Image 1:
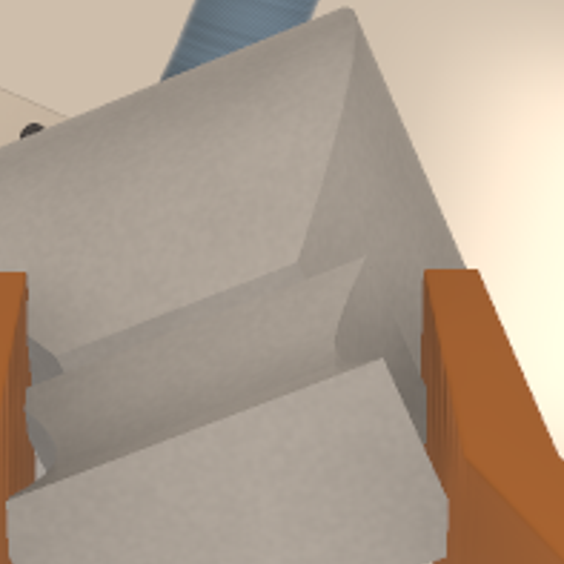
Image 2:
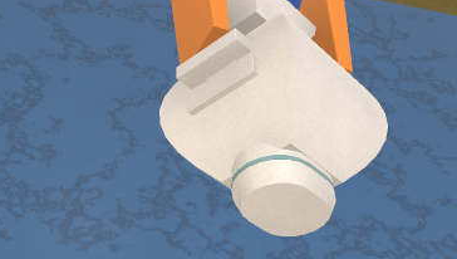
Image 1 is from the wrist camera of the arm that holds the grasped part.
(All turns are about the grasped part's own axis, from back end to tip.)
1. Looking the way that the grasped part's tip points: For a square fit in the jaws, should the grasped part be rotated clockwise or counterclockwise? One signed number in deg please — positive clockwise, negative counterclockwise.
+23.0
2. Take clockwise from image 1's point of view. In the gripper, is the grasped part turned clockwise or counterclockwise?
counterclockwise
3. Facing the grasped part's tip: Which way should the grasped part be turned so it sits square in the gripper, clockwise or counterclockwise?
counterclockwise
